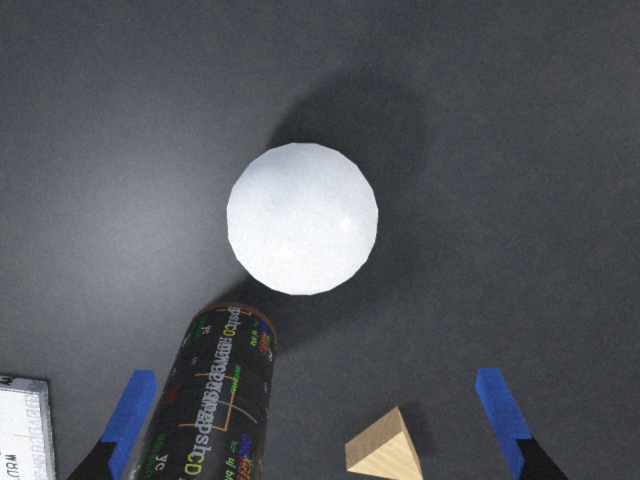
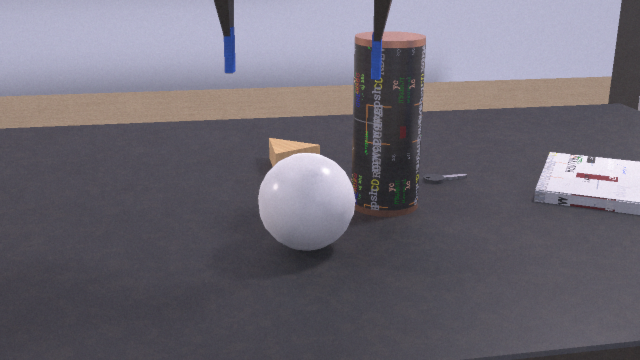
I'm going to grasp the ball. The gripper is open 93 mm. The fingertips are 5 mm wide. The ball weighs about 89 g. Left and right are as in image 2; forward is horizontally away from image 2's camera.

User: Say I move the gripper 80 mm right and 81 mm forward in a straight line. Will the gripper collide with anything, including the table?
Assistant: No
